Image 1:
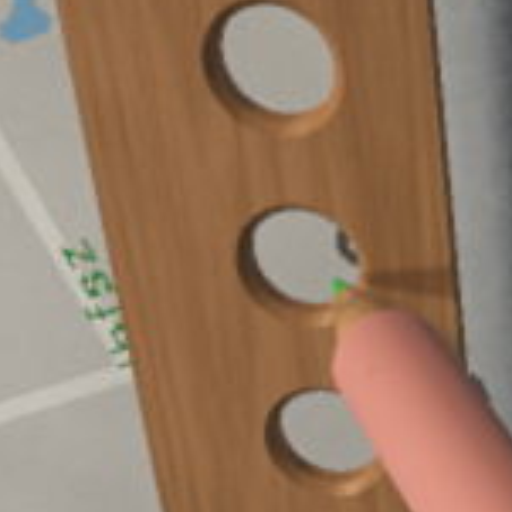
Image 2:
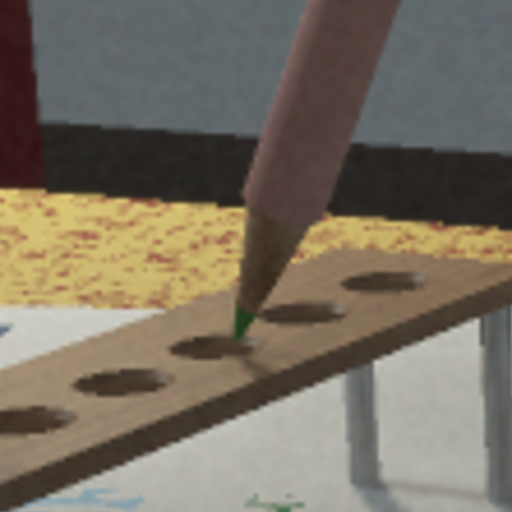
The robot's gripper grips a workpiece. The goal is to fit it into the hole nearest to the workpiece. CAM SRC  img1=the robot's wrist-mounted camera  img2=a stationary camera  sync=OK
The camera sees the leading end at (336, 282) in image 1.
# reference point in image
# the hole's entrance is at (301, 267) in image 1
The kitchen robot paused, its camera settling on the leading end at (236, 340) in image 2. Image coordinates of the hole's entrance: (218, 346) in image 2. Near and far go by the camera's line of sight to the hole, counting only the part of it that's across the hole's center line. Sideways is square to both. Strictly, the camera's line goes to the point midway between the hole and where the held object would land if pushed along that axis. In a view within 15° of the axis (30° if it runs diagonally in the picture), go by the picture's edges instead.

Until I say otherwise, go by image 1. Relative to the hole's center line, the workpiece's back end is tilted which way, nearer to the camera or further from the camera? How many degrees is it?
Nearer, 14.0°

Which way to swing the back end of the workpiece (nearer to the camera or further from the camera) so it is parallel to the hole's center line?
Further

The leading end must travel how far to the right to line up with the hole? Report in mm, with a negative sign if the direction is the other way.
-3.9

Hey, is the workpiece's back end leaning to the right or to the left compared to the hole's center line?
Right

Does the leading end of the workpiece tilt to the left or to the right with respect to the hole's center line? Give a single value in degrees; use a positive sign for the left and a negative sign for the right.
20.8

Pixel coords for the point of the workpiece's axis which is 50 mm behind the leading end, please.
(472, 487)

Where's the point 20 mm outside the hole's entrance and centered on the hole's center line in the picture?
(261, 349)

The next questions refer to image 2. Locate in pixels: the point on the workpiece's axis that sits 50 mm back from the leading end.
(346, 24)

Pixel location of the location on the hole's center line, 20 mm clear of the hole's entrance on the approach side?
(208, 207)

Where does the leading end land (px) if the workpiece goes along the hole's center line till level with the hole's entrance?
(236, 350)

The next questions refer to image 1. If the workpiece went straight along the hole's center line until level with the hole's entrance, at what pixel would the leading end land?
(339, 276)
